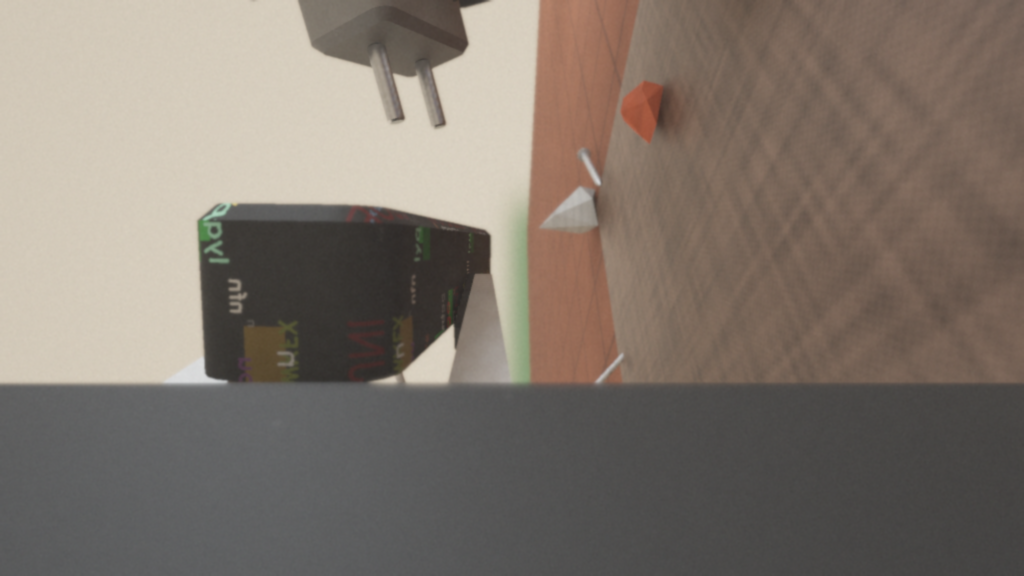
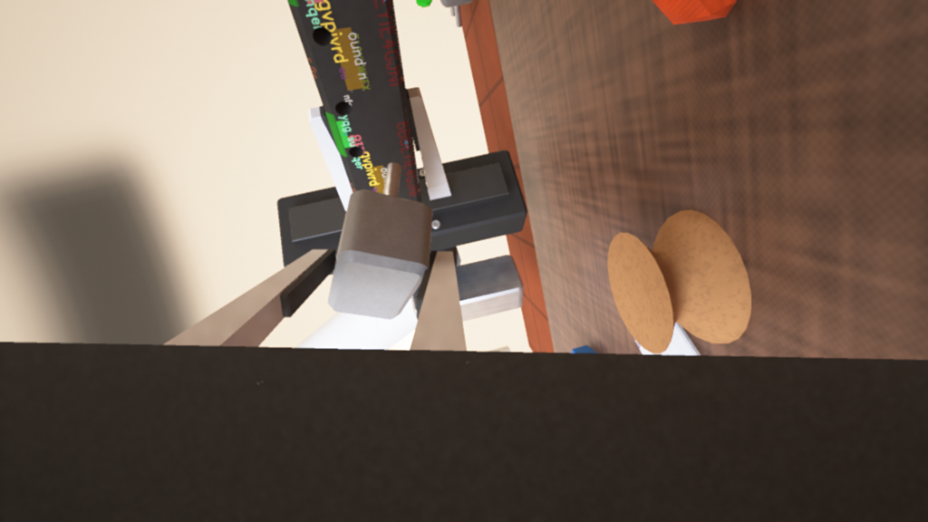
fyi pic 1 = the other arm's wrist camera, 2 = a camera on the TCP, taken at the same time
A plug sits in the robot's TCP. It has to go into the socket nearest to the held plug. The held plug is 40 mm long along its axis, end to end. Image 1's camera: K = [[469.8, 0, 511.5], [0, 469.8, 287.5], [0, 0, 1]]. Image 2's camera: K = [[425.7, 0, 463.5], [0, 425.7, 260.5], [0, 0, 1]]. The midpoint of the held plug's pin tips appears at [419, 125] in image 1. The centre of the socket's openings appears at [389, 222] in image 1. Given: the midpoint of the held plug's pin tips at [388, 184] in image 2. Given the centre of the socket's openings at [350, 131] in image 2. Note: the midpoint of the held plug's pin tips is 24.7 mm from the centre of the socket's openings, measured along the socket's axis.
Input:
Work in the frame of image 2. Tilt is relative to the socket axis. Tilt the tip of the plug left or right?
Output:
Left
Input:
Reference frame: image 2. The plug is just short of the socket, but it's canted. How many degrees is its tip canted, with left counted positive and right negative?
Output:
-14.6°
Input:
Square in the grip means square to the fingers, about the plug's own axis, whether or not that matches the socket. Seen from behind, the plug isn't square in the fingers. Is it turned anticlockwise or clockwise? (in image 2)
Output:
clockwise
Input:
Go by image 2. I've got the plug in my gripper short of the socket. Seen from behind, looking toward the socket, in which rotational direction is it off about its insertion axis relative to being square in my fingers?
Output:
Clockwise
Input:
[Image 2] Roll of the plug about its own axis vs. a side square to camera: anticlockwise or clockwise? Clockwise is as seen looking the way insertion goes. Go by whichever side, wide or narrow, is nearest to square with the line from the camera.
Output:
clockwise
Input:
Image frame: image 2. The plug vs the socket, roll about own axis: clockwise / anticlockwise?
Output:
clockwise
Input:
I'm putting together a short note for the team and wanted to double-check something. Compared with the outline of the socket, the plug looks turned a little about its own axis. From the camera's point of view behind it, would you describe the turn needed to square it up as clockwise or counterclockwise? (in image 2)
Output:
Counterclockwise
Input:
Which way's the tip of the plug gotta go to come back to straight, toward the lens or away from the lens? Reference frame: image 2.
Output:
Away
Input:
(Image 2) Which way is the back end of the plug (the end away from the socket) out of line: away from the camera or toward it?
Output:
Away from the camera
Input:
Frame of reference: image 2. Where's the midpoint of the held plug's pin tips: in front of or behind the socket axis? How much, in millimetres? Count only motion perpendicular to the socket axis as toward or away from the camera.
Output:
3.2 mm behind
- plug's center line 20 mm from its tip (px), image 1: [397, 44]
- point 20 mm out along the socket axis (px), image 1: [388, 146]
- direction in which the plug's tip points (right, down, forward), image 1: [0.25, 0.96, 0.15]
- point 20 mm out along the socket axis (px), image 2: [355, 171]
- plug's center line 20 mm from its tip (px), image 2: [381, 235]
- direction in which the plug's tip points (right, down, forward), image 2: [0.02, -0.87, 0.49]
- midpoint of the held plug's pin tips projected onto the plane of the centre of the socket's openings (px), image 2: [378, 135]
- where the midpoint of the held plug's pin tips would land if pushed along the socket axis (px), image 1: [420, 222]
